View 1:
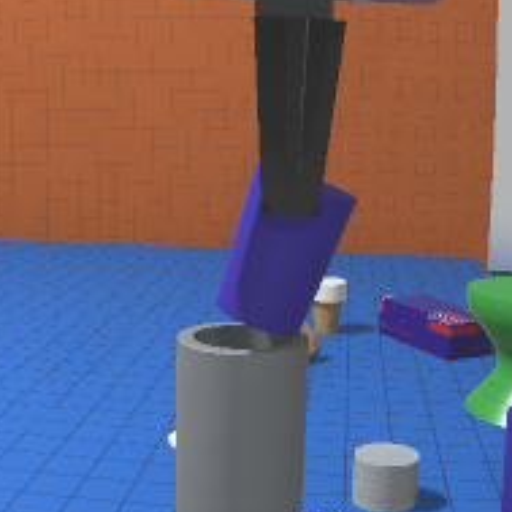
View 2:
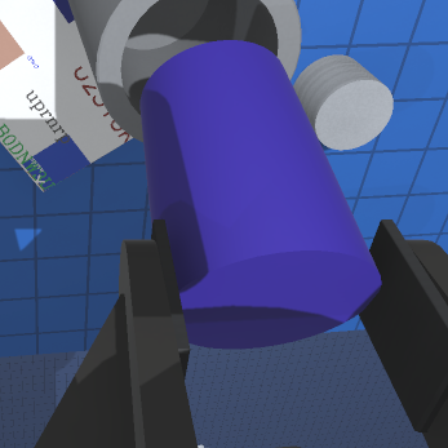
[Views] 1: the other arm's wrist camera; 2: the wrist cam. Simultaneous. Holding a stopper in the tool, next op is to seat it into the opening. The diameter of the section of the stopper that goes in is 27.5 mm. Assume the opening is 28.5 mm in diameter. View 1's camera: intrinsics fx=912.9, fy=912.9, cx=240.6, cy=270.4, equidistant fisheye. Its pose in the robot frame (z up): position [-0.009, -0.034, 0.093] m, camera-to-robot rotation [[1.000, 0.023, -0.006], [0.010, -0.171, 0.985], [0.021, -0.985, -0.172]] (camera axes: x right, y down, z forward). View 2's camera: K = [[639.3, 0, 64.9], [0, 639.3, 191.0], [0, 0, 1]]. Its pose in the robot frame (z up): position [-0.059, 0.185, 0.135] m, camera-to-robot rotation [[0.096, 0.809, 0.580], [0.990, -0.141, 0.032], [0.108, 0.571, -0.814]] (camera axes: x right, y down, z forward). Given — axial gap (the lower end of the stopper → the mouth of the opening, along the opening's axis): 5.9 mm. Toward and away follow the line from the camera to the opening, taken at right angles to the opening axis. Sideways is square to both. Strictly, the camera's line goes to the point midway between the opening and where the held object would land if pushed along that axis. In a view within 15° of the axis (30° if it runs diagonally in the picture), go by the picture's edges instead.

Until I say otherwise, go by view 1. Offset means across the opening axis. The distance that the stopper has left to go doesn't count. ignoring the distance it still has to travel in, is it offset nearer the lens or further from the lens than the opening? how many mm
further from the lens, 1 mm

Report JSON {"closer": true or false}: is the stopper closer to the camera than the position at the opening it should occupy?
{"closer": false}
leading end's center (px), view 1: (257, 315)
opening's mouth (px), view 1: (243, 336)
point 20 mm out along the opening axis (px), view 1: (244, 266)
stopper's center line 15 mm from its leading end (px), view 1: (275, 267)
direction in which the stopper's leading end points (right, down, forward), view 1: [-0.33, 0.91, 0.24]
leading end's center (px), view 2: (212, 96)
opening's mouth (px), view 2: (199, 62)
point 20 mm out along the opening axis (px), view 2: (236, 115)
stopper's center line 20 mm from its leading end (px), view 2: (236, 188)
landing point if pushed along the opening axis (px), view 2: (202, 82)
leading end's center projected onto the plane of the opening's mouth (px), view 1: (257, 336)
